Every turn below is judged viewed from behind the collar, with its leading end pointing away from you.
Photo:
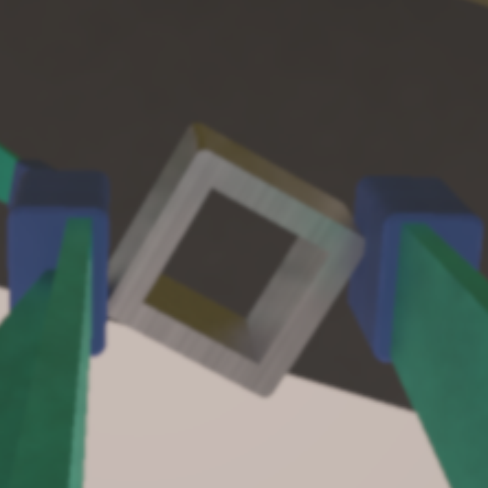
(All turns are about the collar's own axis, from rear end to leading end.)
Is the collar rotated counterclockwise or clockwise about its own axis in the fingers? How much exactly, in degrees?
Clockwise, 28°
